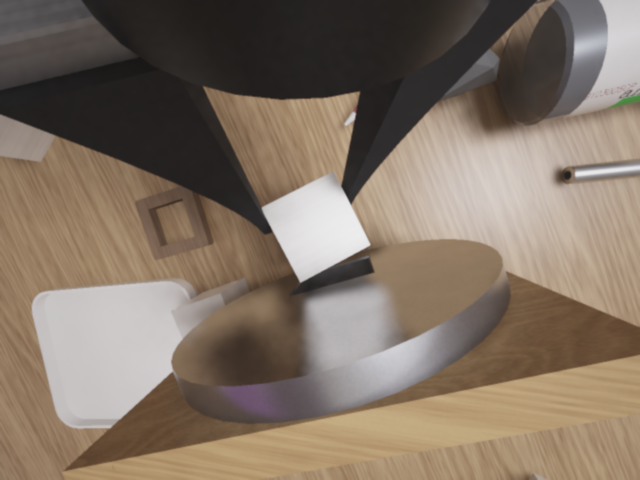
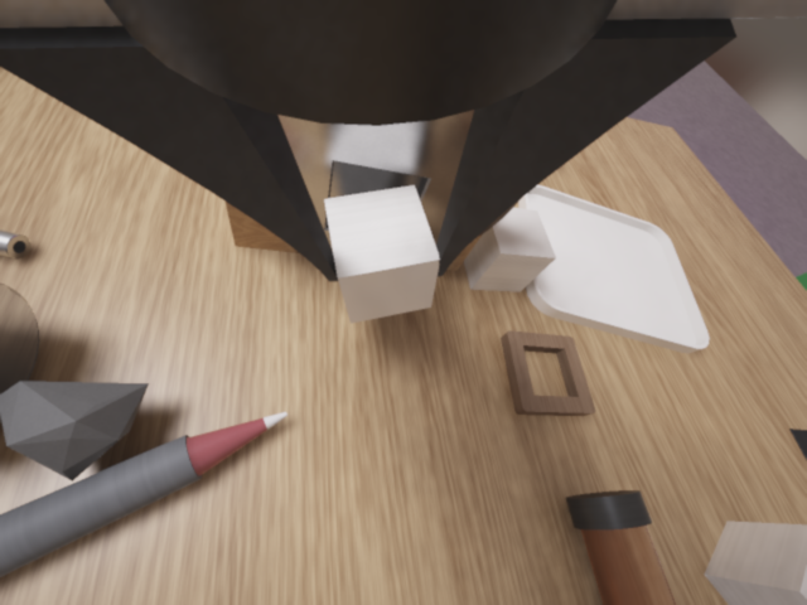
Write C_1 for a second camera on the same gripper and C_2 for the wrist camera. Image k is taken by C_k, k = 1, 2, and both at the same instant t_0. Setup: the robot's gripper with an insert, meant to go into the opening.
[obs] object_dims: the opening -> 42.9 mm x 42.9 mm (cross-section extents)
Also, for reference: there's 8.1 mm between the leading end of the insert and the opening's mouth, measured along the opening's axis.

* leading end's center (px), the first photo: (329, 259)
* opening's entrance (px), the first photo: (333, 273)
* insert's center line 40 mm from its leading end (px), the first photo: (297, 197)
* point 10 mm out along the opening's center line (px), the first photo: (328, 257)
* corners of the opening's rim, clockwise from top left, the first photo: (305, 274), (367, 256), (372, 272), (290, 295)
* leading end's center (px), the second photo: (372, 223)
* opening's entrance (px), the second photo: (373, 206)
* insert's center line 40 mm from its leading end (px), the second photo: (390, 291)
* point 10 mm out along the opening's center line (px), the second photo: (374, 221)
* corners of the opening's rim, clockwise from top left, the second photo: (334, 162), (428, 179), (403, 239), (326, 229)
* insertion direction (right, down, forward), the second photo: [-0.07, -0.87, 0.49]
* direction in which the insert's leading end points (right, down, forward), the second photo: [-0.23, -0.86, 0.46]
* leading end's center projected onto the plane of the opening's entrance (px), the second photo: (372, 211)
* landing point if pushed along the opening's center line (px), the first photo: (333, 272)
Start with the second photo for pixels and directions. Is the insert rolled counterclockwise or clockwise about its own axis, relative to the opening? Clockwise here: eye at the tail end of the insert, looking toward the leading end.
counterclockwise
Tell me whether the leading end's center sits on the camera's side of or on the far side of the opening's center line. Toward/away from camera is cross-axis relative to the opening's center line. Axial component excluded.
far side
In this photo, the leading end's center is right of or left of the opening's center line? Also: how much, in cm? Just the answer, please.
left, 0.1 cm
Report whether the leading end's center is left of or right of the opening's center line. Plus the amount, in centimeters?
left, 0.1 cm
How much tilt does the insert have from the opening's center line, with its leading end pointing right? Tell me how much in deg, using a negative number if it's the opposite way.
-9
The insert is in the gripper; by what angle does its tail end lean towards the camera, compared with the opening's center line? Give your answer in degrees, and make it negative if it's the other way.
0
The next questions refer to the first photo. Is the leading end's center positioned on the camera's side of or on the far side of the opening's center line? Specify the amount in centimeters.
far side, 0.3 cm
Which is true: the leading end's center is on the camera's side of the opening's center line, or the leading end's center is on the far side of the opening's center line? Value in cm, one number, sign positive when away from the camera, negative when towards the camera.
0.3
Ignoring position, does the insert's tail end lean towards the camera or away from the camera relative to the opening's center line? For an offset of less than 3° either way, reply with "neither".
neither
